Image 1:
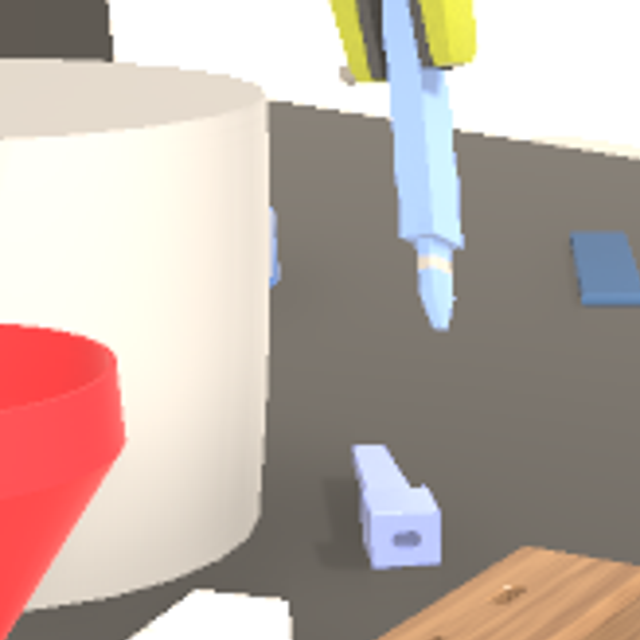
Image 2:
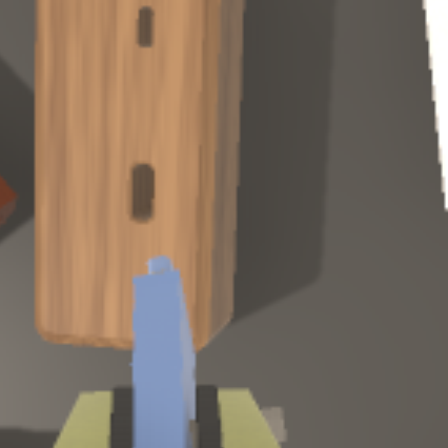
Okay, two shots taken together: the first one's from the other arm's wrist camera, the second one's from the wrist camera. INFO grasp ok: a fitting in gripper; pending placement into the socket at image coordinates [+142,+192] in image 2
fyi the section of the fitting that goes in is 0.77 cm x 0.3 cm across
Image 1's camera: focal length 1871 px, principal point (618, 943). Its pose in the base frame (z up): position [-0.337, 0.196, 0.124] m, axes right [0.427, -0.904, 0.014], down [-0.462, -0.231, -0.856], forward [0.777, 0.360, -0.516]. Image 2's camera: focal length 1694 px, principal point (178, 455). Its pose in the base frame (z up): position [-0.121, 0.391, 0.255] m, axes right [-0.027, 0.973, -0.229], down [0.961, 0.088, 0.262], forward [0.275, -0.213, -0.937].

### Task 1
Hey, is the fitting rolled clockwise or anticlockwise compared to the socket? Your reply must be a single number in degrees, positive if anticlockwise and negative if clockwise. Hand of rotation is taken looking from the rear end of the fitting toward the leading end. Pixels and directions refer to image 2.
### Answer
9
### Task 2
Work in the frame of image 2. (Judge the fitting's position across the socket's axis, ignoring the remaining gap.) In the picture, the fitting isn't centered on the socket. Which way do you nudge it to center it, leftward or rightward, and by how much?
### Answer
Leftward, 12.6 mm
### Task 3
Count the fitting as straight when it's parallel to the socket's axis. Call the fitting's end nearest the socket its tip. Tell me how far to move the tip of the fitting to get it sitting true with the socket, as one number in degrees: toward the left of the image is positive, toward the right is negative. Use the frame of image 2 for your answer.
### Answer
-14°
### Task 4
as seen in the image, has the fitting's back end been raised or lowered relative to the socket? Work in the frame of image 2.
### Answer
it's been lowered.
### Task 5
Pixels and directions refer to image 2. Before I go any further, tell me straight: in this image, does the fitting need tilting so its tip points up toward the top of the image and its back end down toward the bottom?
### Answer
No
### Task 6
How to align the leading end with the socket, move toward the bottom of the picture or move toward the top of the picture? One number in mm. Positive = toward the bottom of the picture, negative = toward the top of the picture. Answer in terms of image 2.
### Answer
-4.2
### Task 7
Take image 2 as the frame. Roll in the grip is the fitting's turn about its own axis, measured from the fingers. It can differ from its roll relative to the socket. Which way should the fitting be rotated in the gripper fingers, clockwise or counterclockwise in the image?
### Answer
Clockwise
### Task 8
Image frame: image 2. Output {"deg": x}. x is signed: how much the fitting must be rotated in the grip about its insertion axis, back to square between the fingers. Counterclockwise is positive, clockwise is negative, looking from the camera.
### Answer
{"deg": -9}
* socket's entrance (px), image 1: (506, 594)
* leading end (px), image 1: (440, 328)
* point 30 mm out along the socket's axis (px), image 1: (503, 402)
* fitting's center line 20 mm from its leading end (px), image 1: (428, 189)
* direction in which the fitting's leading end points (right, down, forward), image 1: [0.07, 0.99, 0.15]
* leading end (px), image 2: (163, 267)
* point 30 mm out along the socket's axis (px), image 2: (82, 220)
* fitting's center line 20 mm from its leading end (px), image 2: (165, 351)
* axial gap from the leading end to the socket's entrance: 38.6 mm
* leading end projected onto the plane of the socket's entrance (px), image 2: (228, 224)
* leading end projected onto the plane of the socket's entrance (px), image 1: (448, 574)
